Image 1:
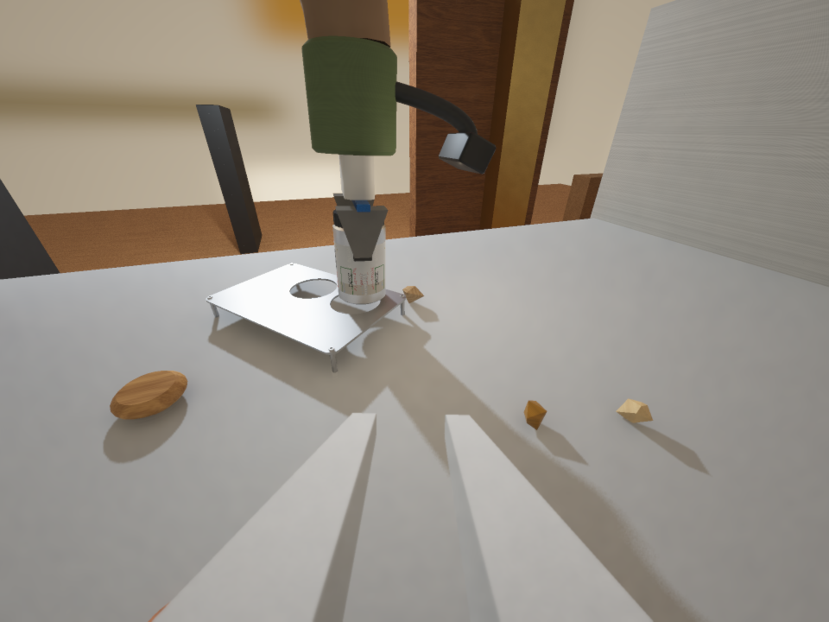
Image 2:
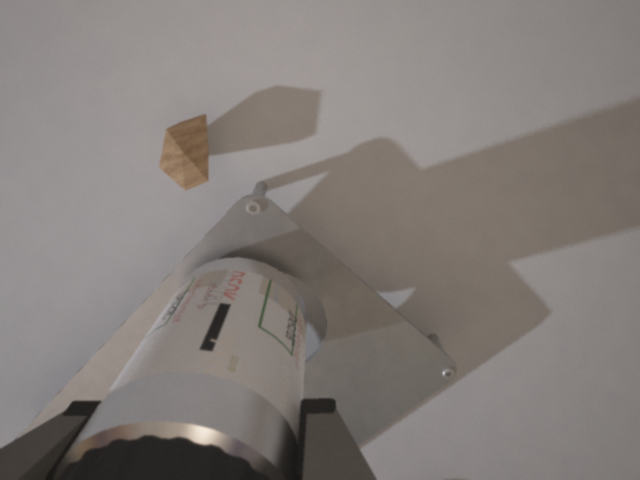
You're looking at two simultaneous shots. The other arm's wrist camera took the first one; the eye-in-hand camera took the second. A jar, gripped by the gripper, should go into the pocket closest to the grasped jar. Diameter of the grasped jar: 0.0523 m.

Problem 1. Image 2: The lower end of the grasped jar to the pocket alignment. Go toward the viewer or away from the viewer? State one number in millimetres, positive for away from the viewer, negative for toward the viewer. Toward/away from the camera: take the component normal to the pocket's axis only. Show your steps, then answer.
Image 2: leading end at (241,314), pocket at (261,326)
Image 1: leading end at (362,294), pocket at (355,301)
Let g be the gap along the axis, d the offset away from image 2's camera, and s the offset to the right in image 2
s ≈ -8.7 mm
In image 2 it looks -3.2 mm out along the axis: 0.61 g + 0.79 d + 0.03 s = -3.2
In image 1 it looks 6.7 mm out along the axis: 0.88 g + 0.1 d - 0.46 s = 6.7
Solving: g = 3.8 mm, d = -6.7 mm
=> 6.7
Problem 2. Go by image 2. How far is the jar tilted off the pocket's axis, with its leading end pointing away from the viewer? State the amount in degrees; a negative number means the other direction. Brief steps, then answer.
Leading end at (241,314)
50 mm back along its center line: (208,413)
If it were straight, that would be at (214,419)
The difference has a component of 4.8 px toward the viewer
At about 2.52 px/mm, that's 4.8 / 2.52 = 1.9 mm
Its back end leans asin(1.9 / 50) = 2° that way, so its leading end points away from the viewer
=> 2
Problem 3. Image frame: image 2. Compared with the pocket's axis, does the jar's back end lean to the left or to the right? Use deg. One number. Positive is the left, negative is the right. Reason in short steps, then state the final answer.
Leading end at (241,314)
50 mm back along its center line: (208,413)
If it were straight, that would be at (214,419)
The difference has a component of 6.6 px to the left
At about 3.6 px/mm, that's 6.6 / 3.6 = 1.8 mm
Its back end leans asin(1.8 / 50) = 2° that way, so its leading end points to the right
=> 2
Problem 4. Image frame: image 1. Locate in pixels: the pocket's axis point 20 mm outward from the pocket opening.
(353,285)
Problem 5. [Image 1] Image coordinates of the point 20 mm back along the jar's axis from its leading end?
(361,278)
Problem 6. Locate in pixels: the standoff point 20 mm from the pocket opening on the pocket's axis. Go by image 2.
(255,359)
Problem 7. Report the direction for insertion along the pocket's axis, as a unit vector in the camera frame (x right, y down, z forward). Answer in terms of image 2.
[-0.03, -0.42, 0.91]
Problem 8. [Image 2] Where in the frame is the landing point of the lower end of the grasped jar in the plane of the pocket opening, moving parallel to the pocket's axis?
(243,309)
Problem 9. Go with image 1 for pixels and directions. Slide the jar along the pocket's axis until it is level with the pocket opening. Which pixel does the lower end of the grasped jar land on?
(362,297)
